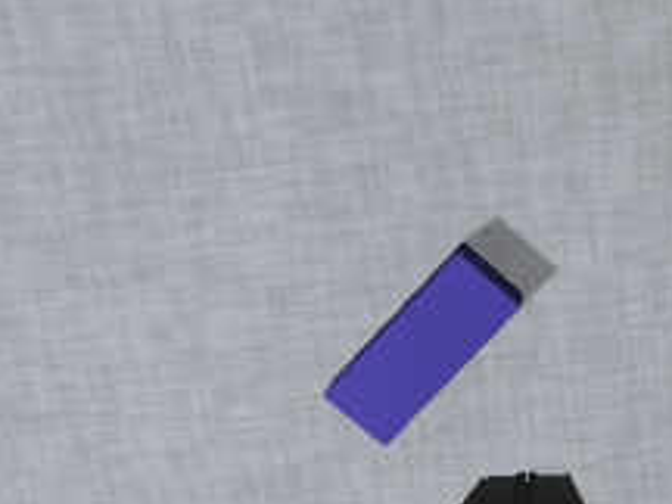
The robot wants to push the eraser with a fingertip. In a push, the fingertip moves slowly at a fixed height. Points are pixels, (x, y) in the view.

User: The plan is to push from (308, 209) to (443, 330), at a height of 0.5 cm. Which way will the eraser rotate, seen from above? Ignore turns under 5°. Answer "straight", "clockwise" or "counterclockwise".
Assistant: clockwise
